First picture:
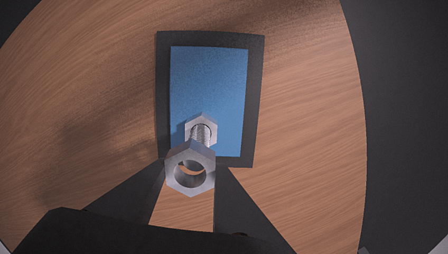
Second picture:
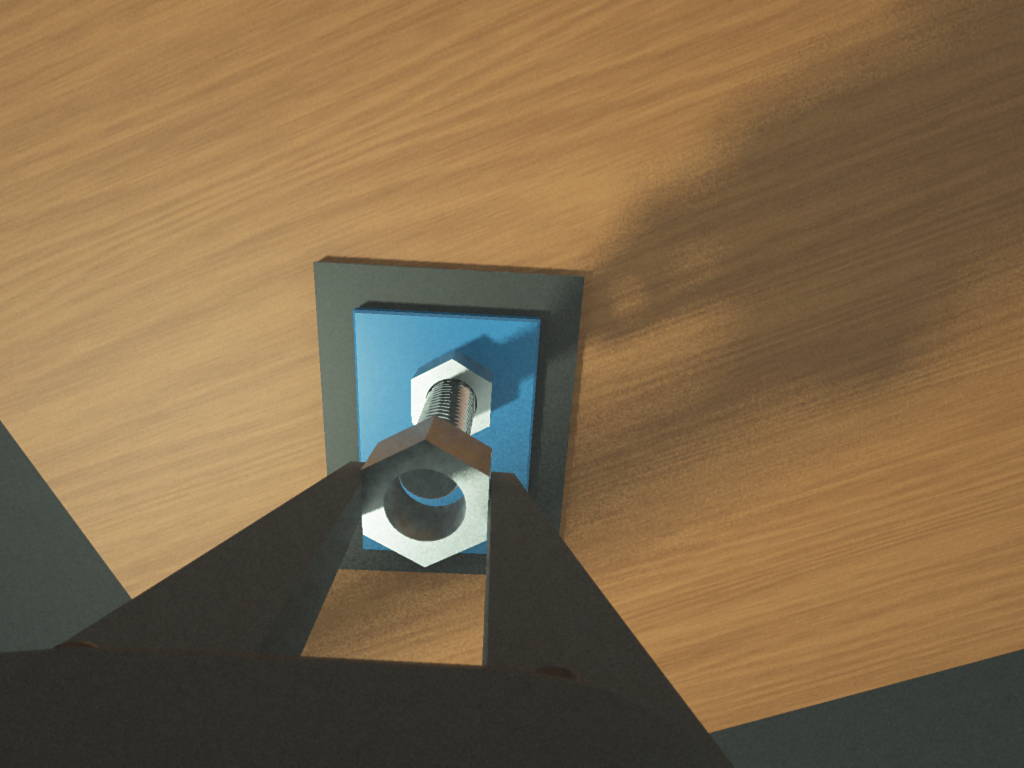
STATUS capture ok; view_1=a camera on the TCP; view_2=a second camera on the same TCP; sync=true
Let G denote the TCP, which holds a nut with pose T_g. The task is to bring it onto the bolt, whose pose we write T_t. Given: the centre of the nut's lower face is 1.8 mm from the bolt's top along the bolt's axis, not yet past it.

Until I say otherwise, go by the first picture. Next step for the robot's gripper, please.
Move the nut 1 mm right and 1 mm toward the camera. Then guide it straight on.
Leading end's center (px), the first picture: (192, 162)
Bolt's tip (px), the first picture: (195, 160)
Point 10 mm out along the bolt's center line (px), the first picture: (193, 169)
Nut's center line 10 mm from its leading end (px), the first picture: (190, 171)
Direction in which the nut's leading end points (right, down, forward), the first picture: [-0.05, -0.30, 0.95]
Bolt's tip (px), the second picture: (429, 471)
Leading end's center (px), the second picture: (435, 474)
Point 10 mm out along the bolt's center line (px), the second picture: (422, 493)
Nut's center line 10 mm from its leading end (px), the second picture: (427, 496)
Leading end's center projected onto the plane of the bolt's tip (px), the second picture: (436, 470)
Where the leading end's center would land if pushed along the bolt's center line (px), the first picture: (192, 160)
